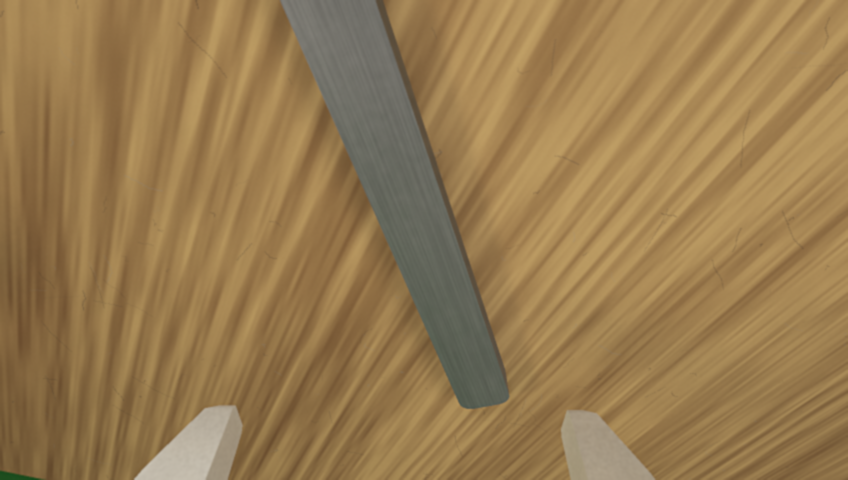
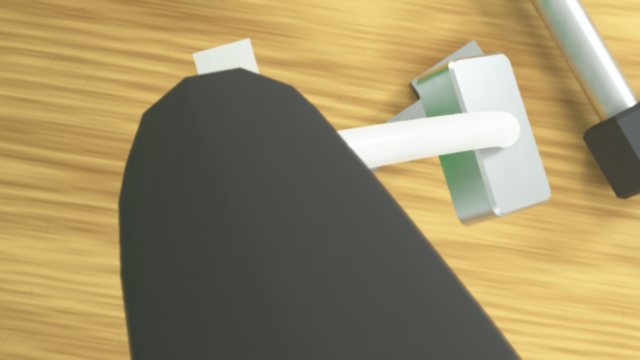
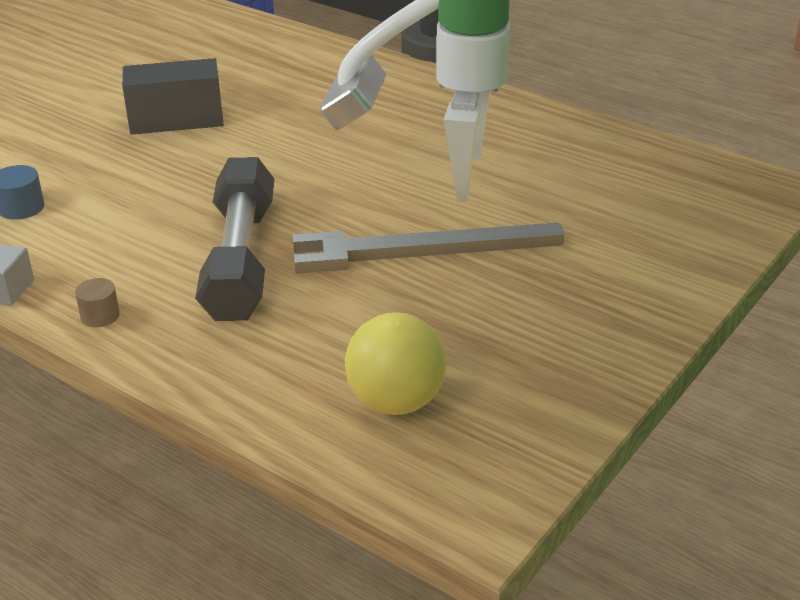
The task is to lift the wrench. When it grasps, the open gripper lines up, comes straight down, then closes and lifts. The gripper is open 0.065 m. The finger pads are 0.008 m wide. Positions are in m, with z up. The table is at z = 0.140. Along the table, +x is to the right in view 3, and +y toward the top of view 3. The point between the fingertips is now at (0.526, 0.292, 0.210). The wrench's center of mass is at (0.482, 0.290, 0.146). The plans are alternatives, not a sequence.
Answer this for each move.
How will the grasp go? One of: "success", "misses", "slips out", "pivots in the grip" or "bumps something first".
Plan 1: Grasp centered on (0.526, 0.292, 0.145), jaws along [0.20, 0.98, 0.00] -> pivots in the grip
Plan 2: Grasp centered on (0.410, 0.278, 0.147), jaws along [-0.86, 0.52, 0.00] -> bumps something first
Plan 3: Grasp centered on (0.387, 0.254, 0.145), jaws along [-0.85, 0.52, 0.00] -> slips out
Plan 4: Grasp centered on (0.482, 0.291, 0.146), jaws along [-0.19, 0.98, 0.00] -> success
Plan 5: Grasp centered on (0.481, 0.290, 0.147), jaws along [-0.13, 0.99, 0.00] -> success
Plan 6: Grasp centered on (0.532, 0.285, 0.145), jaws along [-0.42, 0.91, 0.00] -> pivots in the grip
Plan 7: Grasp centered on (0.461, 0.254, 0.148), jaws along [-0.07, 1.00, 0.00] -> bumps something first
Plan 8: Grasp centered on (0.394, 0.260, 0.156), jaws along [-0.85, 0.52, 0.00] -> misses
